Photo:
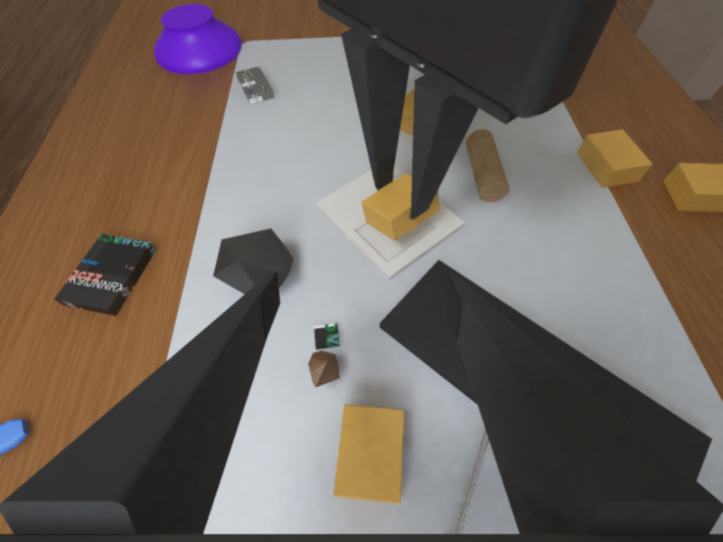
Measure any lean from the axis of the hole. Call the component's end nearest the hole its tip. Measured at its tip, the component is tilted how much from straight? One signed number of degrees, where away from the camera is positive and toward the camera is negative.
-11°

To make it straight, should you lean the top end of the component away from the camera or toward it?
toward

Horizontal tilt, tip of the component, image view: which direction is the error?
Right

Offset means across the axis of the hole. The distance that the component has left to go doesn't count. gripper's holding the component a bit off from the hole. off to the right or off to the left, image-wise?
to the right

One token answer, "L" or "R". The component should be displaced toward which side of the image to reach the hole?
L

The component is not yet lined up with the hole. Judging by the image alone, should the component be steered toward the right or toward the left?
Toward the left
